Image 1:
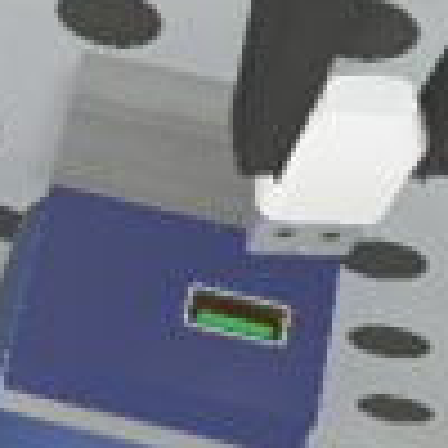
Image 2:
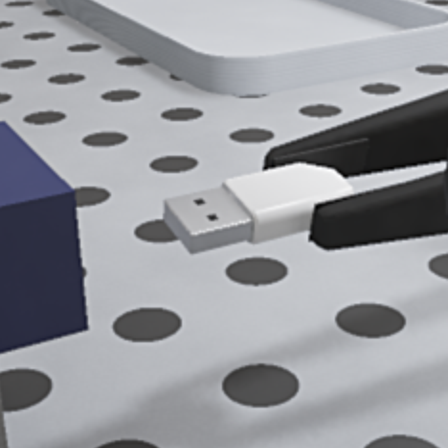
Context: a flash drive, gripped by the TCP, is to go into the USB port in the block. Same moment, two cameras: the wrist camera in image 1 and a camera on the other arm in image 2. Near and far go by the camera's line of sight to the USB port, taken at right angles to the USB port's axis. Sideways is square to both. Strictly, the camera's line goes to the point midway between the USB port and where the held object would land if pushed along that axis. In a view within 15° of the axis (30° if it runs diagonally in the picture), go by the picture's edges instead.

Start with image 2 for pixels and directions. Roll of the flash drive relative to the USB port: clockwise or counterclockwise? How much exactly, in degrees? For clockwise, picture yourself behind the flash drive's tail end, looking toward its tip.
Counterclockwise, 12°
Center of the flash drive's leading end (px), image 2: (176, 226)
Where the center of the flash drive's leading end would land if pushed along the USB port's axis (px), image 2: (64, 253)
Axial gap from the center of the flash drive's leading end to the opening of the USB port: 20.7 mm
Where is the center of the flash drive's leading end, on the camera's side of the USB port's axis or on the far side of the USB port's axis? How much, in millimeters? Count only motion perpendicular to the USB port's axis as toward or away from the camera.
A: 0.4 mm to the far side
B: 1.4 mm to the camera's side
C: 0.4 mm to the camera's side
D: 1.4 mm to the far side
B
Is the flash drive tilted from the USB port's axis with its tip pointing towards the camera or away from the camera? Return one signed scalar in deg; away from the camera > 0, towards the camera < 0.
0
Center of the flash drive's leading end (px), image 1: (296, 237)
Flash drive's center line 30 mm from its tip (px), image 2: (320, 192)
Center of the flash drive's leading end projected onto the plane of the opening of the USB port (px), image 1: (261, 302)
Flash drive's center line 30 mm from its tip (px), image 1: (359, 117)
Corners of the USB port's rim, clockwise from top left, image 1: (193, 287), (286, 309), (281, 343), (186, 321)
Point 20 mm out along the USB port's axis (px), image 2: (165, 208)
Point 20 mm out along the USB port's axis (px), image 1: (267, 254)
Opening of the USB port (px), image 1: (236, 315)
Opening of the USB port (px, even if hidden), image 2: (57, 232)
